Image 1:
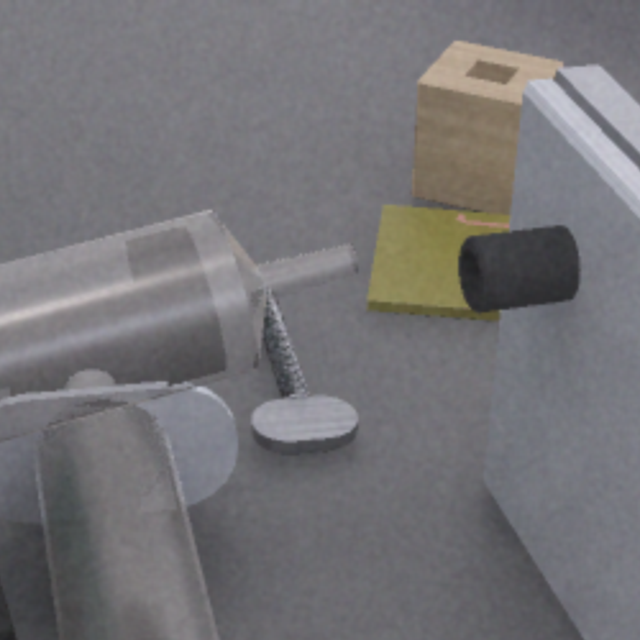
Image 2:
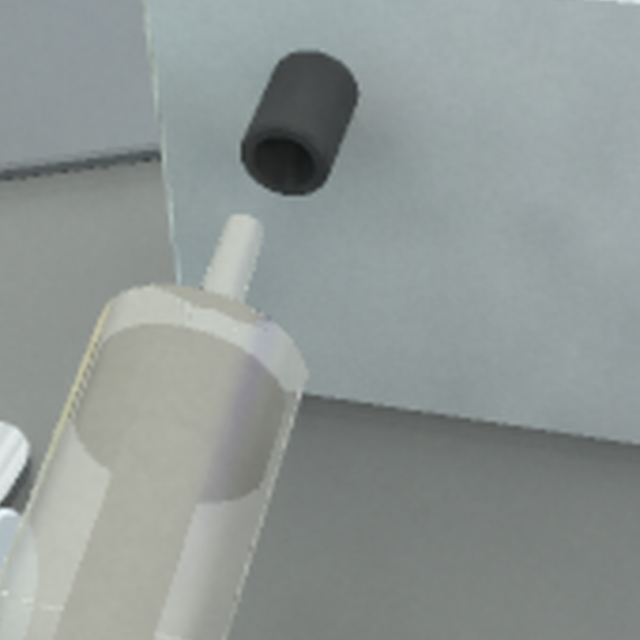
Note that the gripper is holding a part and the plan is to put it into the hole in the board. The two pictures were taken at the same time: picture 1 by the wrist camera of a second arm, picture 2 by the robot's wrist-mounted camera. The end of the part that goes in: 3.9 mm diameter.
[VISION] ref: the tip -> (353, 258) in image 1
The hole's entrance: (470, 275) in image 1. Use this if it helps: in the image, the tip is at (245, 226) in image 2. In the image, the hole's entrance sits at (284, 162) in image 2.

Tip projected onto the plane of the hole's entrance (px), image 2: (288, 125)
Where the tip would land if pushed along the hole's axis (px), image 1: (476, 243)
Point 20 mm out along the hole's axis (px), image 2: (221, 311)
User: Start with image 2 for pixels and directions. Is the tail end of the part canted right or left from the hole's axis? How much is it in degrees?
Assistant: Right, 3 degrees
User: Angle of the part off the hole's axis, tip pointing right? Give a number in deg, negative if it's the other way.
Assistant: -3
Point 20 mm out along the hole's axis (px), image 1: (296, 297)
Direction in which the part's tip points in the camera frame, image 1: [0.94, -0.30, 0.19]
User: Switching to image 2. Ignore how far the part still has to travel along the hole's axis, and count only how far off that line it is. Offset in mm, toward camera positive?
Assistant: 4 mm
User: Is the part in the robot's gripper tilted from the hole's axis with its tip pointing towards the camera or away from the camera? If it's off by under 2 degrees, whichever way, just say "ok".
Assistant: Towards
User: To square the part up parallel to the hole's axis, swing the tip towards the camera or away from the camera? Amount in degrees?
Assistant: Away, 9 degrees
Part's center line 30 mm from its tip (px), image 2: (141, 528)
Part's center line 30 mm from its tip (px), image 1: (77, 333)
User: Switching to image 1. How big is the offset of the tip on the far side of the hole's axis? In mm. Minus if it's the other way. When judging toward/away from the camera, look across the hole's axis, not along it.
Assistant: -3
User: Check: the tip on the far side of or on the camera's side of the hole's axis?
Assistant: Camera's side
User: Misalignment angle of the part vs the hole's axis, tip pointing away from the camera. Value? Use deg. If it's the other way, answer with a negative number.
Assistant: -5
